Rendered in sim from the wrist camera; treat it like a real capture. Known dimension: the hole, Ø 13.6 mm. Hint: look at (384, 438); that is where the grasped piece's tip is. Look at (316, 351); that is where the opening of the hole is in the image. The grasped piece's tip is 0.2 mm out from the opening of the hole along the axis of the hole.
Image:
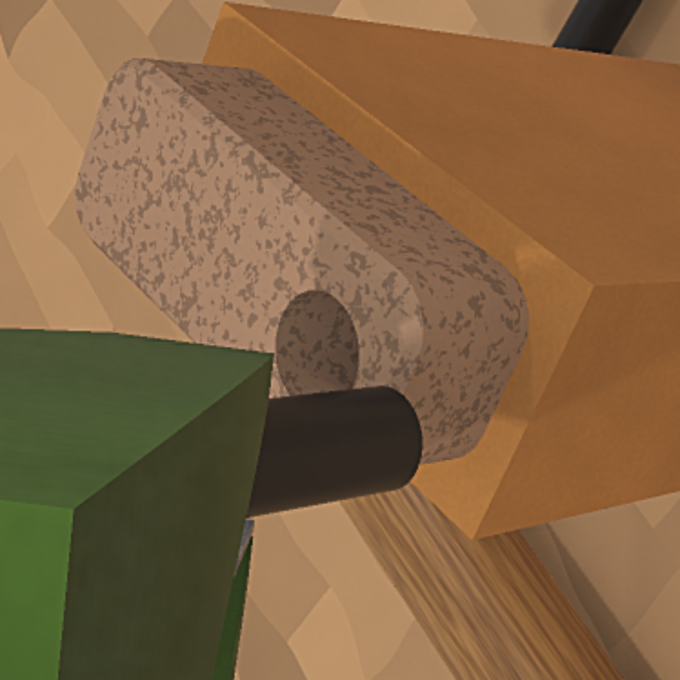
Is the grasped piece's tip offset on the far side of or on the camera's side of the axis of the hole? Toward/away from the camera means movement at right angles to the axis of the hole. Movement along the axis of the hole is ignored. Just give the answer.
camera's side
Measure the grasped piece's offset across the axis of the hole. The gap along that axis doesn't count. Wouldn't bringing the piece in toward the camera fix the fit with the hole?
No
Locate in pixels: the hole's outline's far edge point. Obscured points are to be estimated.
(275, 357)
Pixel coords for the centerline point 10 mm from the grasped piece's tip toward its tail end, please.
(314, 449)
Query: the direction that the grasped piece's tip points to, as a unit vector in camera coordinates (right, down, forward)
[0.65, -0.04, 0.76]
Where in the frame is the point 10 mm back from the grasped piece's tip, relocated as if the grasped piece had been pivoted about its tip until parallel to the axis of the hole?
(314, 449)
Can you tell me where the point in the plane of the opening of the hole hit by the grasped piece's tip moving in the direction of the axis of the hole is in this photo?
(385, 438)
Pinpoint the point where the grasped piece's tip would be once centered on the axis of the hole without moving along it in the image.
(315, 351)
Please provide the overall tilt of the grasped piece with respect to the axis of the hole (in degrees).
0.1
